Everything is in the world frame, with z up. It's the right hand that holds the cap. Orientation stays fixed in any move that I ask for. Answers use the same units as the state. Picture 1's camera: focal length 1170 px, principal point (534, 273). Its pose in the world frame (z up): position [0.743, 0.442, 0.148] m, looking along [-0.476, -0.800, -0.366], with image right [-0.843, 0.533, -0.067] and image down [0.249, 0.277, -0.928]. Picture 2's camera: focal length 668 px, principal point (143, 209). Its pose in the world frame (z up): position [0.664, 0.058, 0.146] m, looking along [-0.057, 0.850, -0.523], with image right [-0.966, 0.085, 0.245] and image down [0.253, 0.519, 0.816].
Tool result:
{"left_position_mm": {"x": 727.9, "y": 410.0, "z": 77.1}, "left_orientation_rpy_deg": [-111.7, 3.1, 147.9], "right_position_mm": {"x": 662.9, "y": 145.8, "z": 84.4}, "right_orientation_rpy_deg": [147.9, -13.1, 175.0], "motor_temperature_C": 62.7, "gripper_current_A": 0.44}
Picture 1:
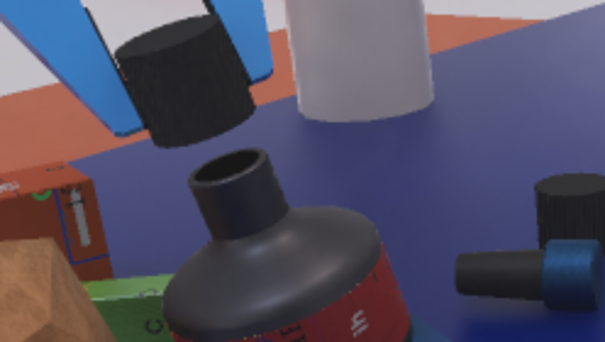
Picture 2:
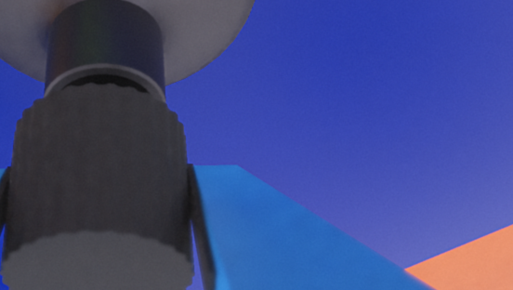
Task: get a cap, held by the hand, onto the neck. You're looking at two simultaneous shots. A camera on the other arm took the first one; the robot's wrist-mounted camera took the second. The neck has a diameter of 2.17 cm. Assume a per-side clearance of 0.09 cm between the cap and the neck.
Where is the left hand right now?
{"x": 727.9, "y": 410.0, "z": 77.1}
